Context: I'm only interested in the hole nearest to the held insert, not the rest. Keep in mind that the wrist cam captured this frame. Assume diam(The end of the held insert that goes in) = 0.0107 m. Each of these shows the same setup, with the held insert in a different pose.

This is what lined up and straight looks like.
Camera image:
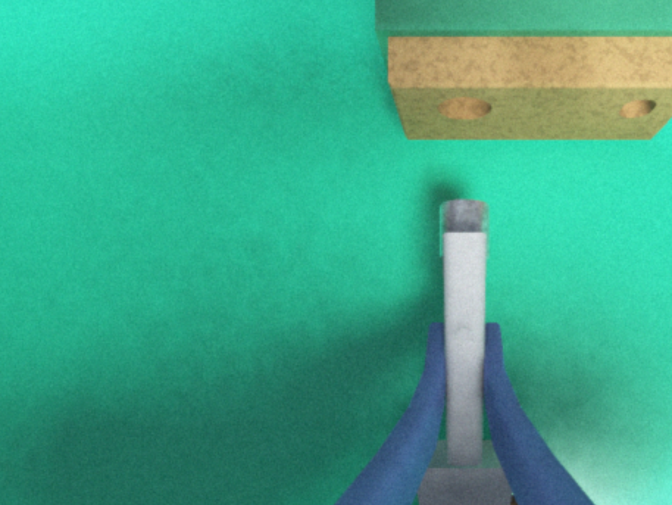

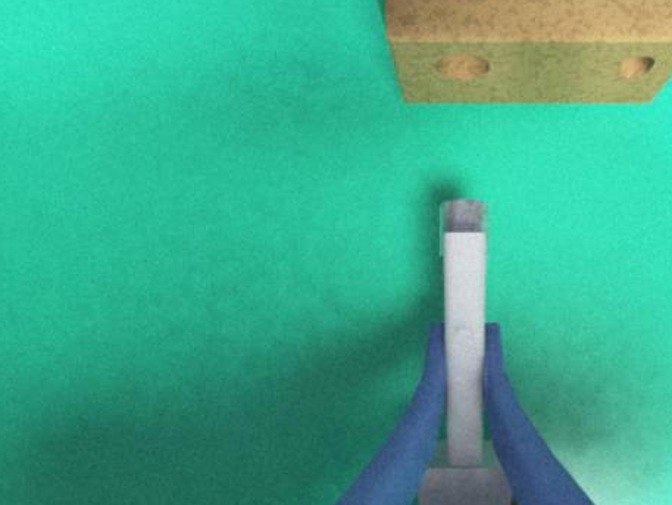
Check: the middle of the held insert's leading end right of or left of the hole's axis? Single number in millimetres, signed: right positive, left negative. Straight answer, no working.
0.4

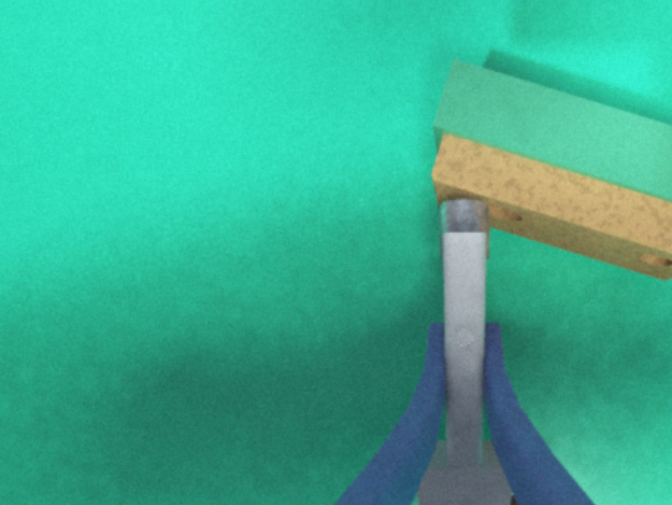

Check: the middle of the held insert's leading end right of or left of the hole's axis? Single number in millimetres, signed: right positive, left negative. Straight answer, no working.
-7.1

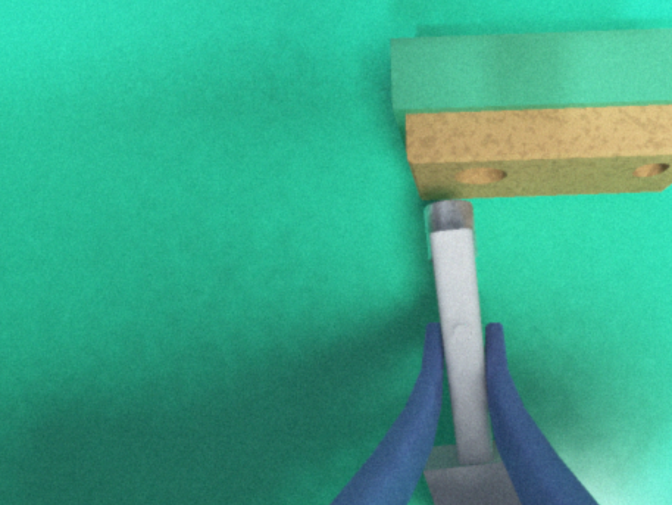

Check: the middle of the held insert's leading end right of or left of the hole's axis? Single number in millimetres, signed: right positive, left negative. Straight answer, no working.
-7.2

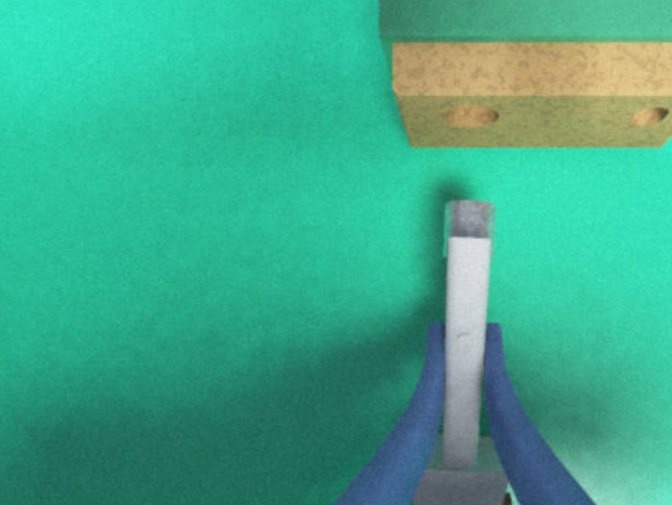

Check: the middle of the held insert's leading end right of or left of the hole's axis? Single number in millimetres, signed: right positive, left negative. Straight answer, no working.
0.0

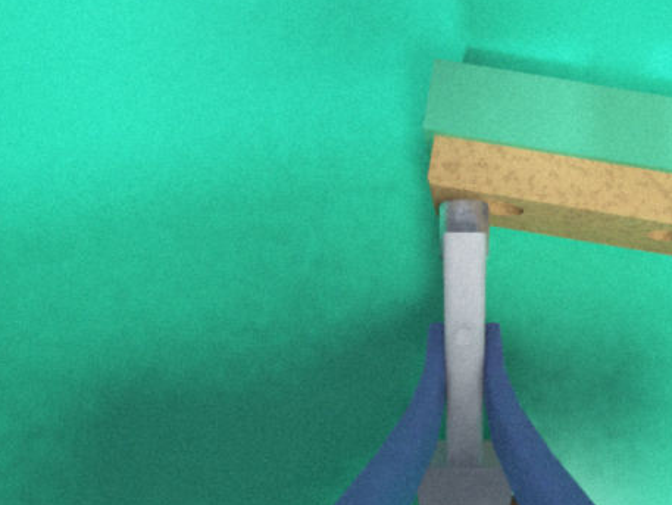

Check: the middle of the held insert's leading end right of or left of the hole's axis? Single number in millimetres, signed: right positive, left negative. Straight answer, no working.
-7.1

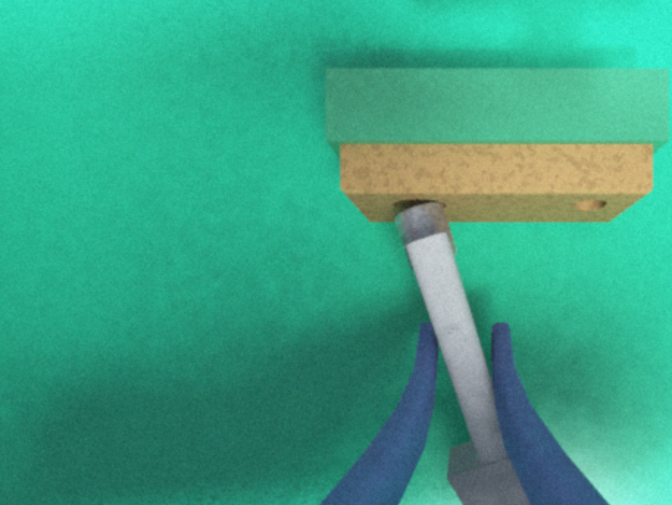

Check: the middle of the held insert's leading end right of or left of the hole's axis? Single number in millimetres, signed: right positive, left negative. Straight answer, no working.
-0.3
